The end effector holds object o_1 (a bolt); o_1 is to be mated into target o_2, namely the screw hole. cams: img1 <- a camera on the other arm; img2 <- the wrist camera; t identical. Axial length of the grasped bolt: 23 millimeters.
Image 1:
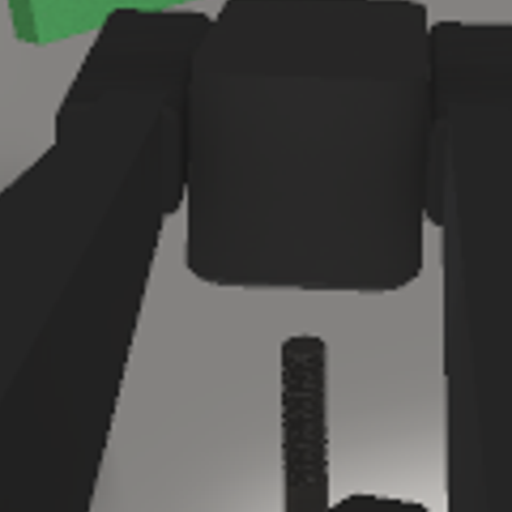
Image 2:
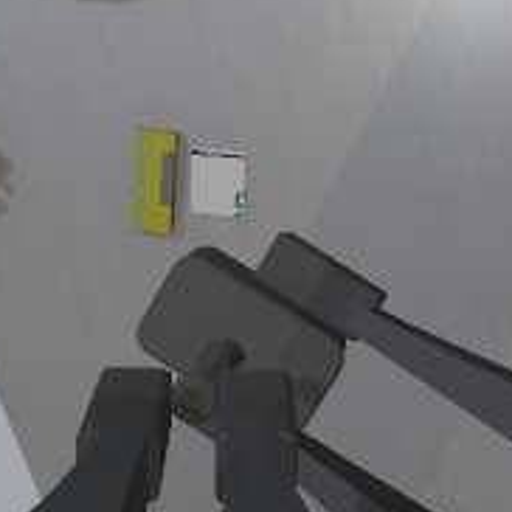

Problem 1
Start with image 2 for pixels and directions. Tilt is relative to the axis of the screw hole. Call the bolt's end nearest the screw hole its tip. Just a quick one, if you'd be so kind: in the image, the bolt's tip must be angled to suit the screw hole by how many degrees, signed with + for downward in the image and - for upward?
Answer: +3°
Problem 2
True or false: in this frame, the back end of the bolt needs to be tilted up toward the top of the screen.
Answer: True
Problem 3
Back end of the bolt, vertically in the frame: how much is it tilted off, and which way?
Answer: 3°, down
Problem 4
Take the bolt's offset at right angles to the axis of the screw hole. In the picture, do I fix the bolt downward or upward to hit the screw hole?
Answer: Fix it downward in the picture.
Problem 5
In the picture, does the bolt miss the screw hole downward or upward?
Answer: It misses upward in the picture.
